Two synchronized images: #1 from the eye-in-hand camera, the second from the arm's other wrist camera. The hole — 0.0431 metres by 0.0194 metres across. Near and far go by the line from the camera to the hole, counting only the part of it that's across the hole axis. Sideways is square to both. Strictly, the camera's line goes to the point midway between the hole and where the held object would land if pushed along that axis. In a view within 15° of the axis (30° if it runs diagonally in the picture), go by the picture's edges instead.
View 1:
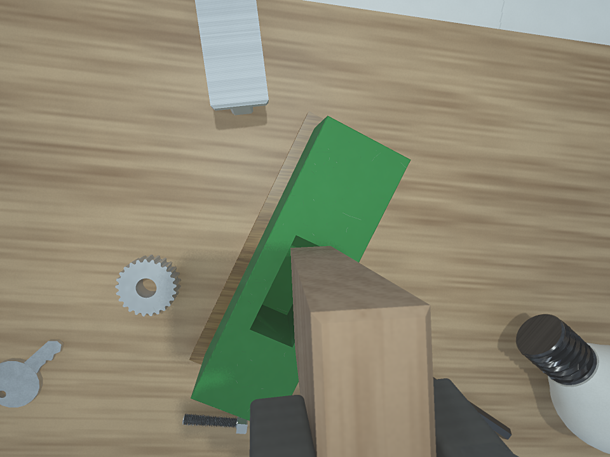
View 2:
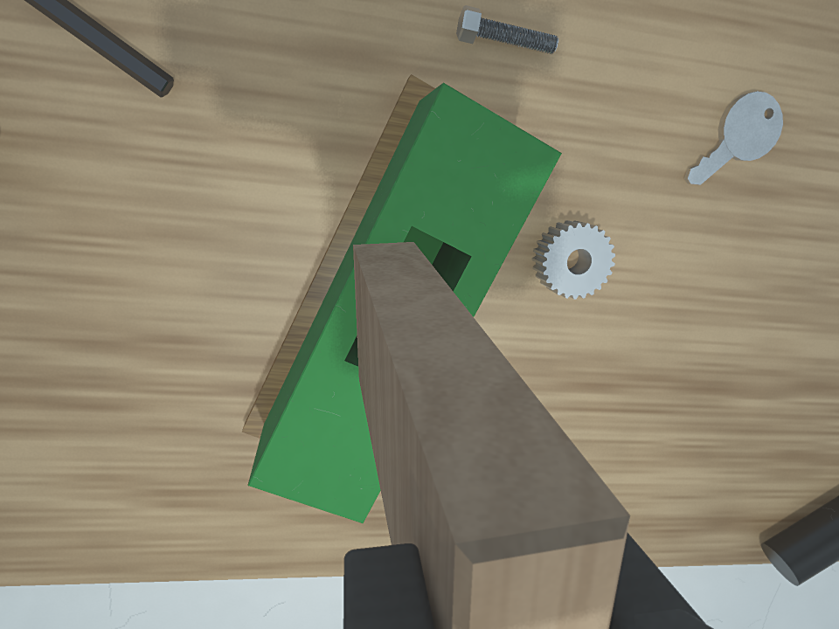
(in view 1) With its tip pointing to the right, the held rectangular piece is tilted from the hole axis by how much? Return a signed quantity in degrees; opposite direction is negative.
0
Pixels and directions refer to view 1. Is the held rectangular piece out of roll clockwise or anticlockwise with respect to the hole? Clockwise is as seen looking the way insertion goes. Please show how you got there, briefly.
Across its tip, its midline runs from [295, 297] to [329, 295]
Matched to the hole, that would run from [297, 289] to [327, 303]
So it's rolled about 28° anticlockwise
Final answer: Anticlockwise
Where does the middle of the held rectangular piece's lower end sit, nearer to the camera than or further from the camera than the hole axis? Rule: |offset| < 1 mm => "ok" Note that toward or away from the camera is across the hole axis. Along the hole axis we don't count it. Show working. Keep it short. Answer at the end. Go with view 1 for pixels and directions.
View 1: tip at [312, 296], hole at [294, 292]
View 2: tip at [384, 312], hole at [407, 308]
Let g be the gap along the axis, d the offset away from view 1's camera, and s the offset to the right in view 1
s ≈ 6.5 mm
In view 1 it looks 3.3 mm out along the axis: 0.31 g + 0.95 d - 0.06 s = 3.3
In view 2 it looks -2.2 mm out along the axis: 0.3 g - 0.94 d - 0.17 s = -2.2
Solving: g = 4.2 mm, d = 2.5 mm
Final answer: Further
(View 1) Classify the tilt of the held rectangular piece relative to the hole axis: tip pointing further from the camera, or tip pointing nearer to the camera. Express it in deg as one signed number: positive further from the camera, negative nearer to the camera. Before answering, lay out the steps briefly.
Tip at [312, 296]
50 mm back along its center line: [328, 336]
If it were straight, that would be at [336, 355]
The difference has a component of 20.2 px nearer to the camera
At about 3.52 px/mm, that's 20.2 / 3.52 = 5.7 mm
Its back end leans asin(5.7 / 50) = 7° that way, so its tip points further from the camera
Final answer: 7
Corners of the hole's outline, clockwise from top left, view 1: [296, 235], [338, 255], [292, 347], [249, 329]
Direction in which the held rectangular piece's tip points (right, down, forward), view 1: [-0.06, -0.02, 1.00]
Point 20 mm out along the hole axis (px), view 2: [418, 329]
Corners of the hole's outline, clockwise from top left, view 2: [411, 225], [471, 256], [403, 385], [344, 360]
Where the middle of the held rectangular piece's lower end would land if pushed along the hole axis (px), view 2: [383, 308]
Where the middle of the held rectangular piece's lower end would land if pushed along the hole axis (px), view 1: [311, 292]
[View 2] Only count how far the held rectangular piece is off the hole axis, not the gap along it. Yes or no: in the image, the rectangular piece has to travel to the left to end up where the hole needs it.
No
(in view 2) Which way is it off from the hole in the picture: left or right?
Left
